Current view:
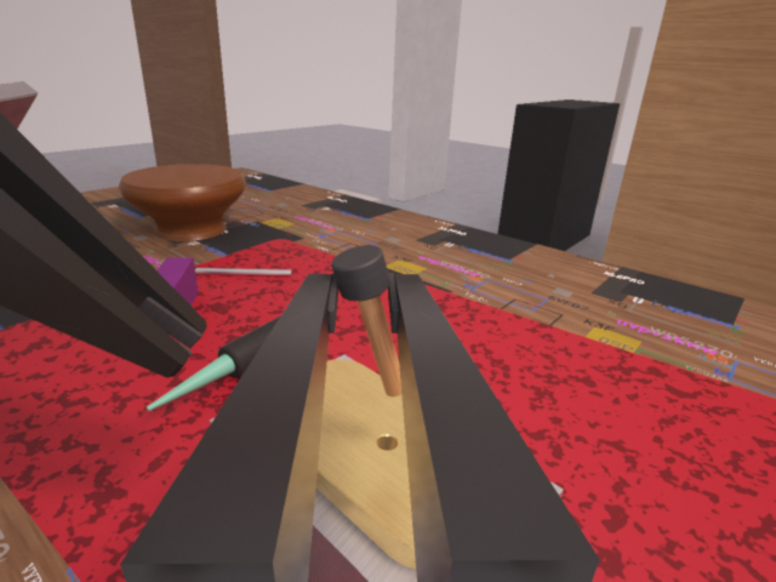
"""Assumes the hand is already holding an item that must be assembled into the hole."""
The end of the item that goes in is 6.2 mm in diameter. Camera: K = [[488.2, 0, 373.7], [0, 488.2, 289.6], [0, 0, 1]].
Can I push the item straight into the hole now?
No. Tilt the item's rear end 16° right and 4° away from the camera, pivoting on its tip. Move the item 2 mm left and 2 mm away from the camera. Then guide it straight in.
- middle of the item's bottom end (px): (395, 389)
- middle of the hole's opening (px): (387, 442)
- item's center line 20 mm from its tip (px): (379, 333)
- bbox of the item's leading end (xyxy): [385, 382, 405, 396]
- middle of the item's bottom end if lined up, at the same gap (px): (390, 385)
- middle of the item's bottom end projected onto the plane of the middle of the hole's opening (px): (392, 446)
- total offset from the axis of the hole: 2 mm
